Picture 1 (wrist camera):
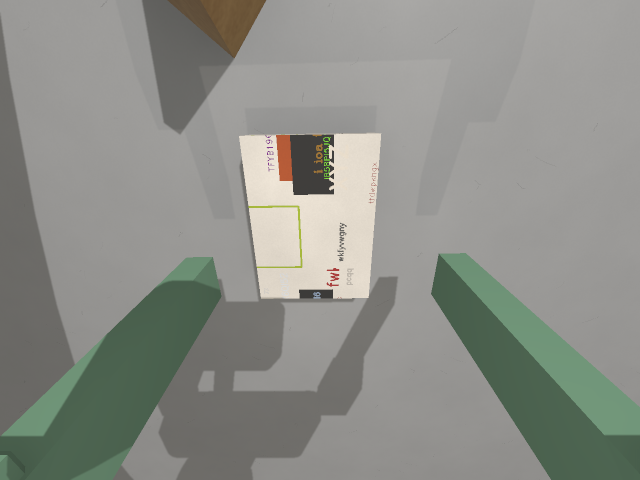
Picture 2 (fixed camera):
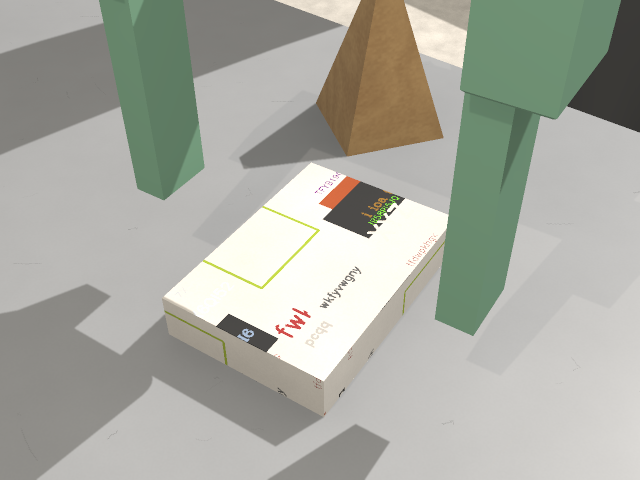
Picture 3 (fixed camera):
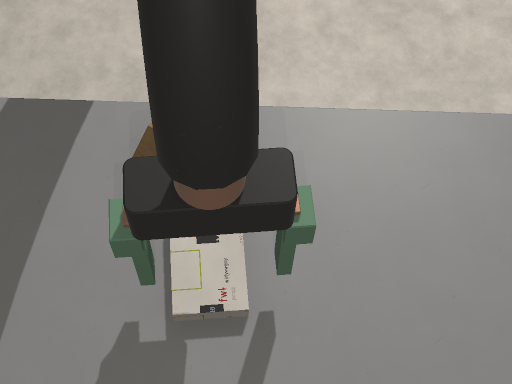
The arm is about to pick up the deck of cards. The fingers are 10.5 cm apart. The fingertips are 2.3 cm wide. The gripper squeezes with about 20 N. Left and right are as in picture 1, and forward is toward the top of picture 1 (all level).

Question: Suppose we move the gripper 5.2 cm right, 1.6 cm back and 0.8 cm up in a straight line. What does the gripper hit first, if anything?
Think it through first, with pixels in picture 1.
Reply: Path of the gripper's tip: [325, 273] to [431, 312]
Height above the table: 4.1 cm to 5.0 cm
Nothing is in the way.
Answer: Nothing
